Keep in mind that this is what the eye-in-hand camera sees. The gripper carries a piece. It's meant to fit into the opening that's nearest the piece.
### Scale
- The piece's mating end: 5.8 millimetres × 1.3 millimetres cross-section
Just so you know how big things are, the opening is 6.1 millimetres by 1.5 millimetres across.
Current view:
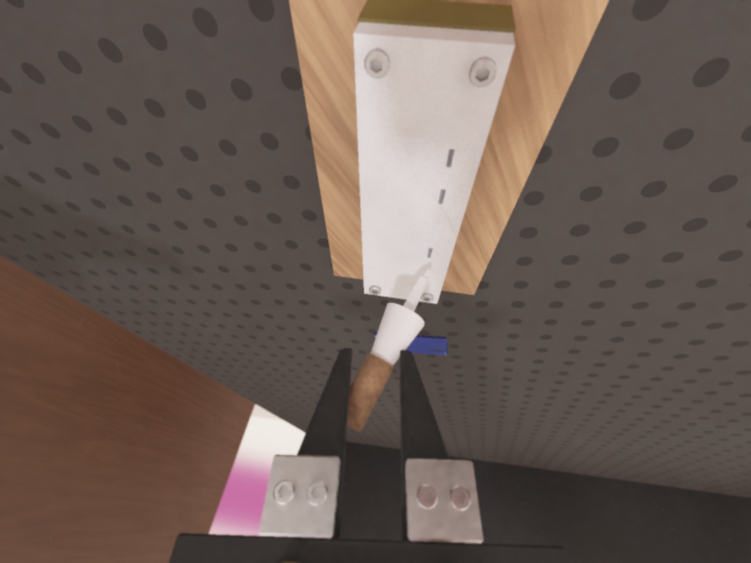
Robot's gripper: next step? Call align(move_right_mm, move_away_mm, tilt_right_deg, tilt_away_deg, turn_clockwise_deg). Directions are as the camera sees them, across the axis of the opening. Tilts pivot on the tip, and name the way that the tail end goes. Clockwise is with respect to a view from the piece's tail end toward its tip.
align(-0.3, -4.1, 20, -9, 0)
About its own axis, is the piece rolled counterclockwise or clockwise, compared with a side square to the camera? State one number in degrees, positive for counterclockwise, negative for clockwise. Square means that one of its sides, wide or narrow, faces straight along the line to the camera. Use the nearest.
8
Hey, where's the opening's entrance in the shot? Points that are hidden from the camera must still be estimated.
(429, 253)
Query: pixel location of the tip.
(428, 271)
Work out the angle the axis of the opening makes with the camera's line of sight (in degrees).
50
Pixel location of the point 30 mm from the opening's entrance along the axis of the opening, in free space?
(423, 320)
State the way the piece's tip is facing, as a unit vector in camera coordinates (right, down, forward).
[0.48, -0.81, 0.35]
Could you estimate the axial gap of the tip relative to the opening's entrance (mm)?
6.0
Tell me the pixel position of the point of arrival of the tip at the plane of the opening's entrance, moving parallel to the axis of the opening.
(429, 259)
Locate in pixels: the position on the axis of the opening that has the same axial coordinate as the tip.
(428, 265)
